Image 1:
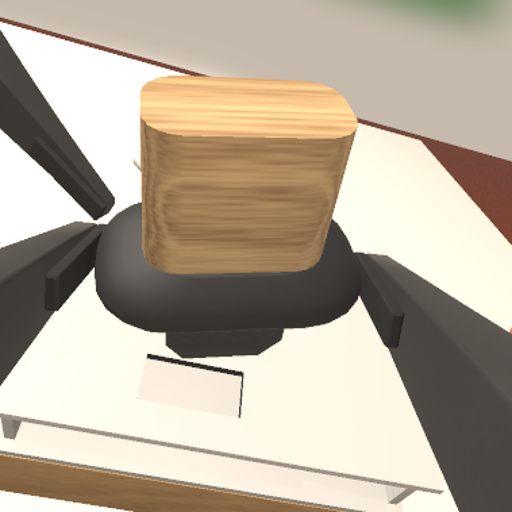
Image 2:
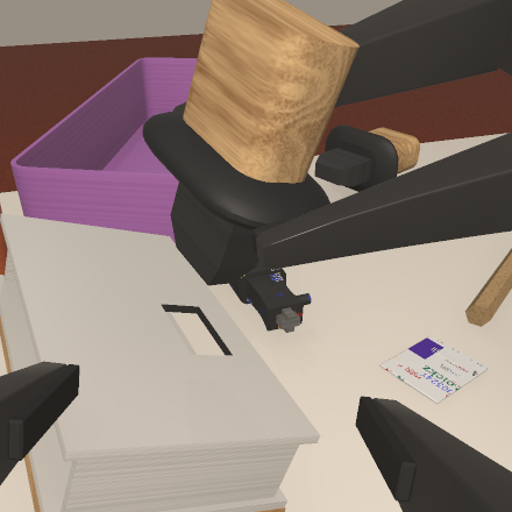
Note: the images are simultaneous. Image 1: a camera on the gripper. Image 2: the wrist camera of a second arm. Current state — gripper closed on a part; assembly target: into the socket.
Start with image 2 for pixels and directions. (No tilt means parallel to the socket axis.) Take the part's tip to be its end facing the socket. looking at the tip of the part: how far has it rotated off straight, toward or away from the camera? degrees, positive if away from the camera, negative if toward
+9°
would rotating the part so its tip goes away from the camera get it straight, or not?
no
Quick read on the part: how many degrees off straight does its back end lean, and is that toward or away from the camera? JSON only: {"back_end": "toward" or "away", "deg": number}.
{"back_end": "toward", "deg": 9}
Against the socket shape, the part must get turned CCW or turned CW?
CW
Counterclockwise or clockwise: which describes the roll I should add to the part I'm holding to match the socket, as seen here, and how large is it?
Clockwise, 11°.
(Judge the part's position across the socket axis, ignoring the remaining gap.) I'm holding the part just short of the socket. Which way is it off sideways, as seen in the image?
Left.
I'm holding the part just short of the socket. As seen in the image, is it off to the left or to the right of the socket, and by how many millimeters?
To the left, 3 mm
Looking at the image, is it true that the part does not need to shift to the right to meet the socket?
No
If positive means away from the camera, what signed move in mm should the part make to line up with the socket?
-2 mm
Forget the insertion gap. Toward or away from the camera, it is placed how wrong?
Too far away from the camera
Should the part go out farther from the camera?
No
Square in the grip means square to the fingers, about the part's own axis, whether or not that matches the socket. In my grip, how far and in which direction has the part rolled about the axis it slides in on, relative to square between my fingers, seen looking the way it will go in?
11° counterclockwise
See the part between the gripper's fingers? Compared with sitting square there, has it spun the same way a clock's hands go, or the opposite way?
It has spun the opposite way to a clock's hands, by 11°.
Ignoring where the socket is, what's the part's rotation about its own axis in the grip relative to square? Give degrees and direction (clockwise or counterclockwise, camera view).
11° counterclockwise
